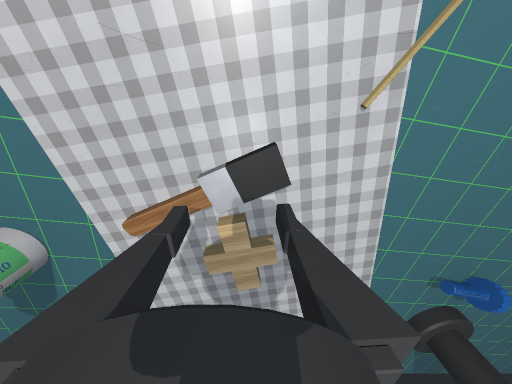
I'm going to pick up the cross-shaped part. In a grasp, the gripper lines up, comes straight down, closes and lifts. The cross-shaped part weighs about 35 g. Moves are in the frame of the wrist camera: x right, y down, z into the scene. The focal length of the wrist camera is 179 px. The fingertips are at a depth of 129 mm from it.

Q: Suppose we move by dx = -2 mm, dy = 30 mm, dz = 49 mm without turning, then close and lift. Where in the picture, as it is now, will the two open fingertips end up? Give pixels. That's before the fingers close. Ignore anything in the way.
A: [206, 239] and [268, 237]

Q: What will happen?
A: A finger hits the cross-shaped part on the way in.
